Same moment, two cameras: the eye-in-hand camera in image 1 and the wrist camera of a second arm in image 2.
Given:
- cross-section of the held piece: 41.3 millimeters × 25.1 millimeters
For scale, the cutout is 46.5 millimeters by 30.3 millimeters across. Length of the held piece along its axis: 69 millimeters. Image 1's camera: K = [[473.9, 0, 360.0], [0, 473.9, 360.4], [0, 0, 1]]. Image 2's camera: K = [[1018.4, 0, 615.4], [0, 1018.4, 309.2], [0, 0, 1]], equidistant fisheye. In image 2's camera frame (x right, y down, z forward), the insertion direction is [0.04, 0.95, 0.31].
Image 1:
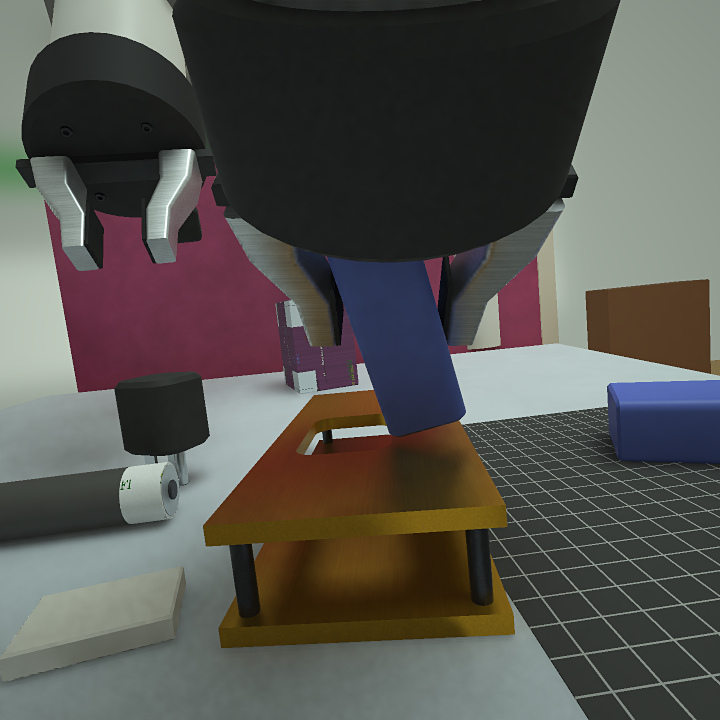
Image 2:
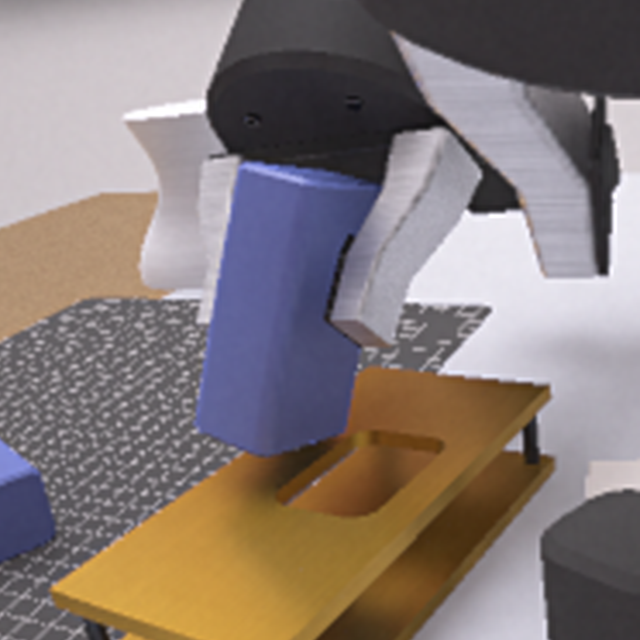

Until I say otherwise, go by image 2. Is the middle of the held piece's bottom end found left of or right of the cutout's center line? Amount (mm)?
left, 22 mm

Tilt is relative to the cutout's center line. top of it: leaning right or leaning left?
right

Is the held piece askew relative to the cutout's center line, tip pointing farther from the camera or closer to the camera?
closer

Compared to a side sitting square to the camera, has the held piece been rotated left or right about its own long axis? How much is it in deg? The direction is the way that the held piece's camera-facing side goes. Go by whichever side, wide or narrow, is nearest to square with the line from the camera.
left, 34°

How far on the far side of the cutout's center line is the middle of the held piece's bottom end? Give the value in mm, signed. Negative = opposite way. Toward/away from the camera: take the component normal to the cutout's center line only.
15

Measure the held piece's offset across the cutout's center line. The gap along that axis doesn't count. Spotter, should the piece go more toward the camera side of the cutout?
Yes

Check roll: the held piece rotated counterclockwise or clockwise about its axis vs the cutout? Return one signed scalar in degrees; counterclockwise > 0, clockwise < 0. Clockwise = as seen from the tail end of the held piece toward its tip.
0
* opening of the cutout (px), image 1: x=348, y=431
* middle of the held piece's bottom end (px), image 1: x=422, y=401
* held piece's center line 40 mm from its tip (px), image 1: x=388, y=293
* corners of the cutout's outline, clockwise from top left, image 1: x=316, y=419, x=392, y=412, x=391, y=448, x=292, y=456
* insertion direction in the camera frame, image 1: [0.10, 0.99, 0.12]
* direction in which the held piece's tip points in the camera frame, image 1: [0.32, 0.89, 0.34]
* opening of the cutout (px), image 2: x=363, y=470
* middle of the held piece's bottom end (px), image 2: x=272, y=432
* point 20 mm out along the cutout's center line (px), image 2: x=352, y=398
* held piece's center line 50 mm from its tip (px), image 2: x=305, y=248
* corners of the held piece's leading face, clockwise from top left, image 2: x=193, y=430, x=280, y=408, x=345, y=433, x=262, y=459
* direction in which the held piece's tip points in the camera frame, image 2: [-0.23, 0.96, 0.13]
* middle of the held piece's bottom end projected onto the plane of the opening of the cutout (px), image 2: x=276, y=459
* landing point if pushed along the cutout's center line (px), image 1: x=424, y=423

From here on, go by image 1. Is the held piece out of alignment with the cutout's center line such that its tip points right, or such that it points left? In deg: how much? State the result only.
right, 12°

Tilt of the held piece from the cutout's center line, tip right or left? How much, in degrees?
right, 12°
